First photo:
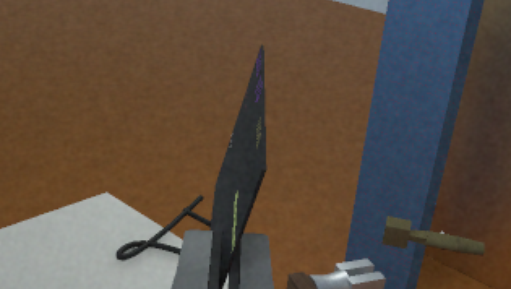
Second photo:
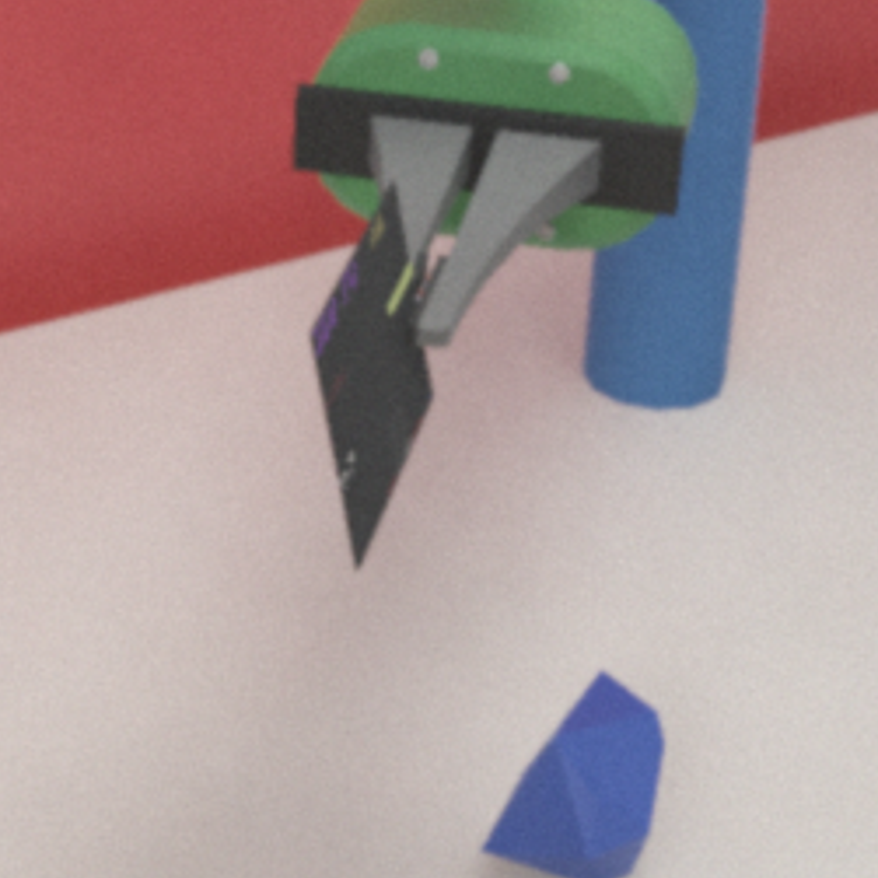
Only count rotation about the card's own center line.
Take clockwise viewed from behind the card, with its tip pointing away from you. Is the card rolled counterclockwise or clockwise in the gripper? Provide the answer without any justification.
Clockwise
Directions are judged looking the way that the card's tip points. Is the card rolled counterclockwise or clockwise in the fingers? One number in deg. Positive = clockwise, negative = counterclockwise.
13
